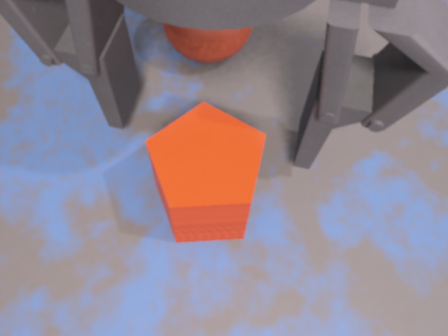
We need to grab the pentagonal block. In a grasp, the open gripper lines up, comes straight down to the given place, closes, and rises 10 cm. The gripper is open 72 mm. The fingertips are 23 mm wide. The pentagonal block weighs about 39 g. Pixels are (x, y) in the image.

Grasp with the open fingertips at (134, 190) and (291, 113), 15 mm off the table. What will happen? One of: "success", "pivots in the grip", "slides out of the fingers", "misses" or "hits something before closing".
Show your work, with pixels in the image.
Way in: clear.
The fingers overlap it by 22 mm from their tips.
Width at the pads: 38 mm
Once gripped, the pads press on it about 20° from head-on.
Weight: about 39 g
Center of mass: (207, 178), 11 mm horizontally from the middle of where it's gripped
The pads can hold that.
Answer: success
